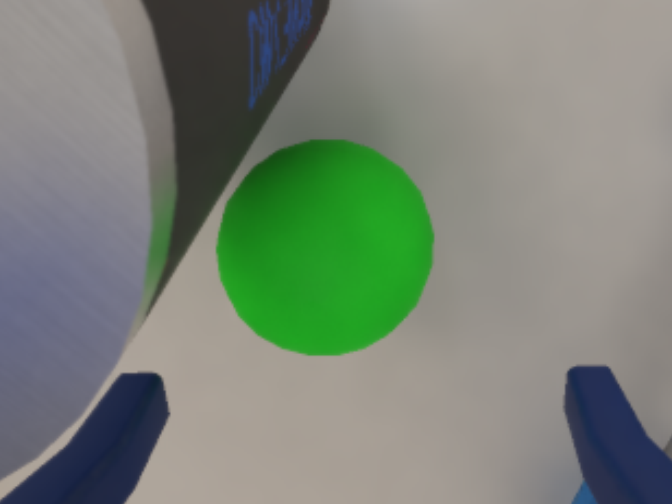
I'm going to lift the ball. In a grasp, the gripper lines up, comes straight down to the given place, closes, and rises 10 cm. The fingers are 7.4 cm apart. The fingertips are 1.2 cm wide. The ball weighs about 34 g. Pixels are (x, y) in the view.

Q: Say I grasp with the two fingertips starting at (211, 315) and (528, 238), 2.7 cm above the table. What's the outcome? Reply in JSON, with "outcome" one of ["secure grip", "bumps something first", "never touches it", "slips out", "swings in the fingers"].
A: {"outcome": "secure grip"}
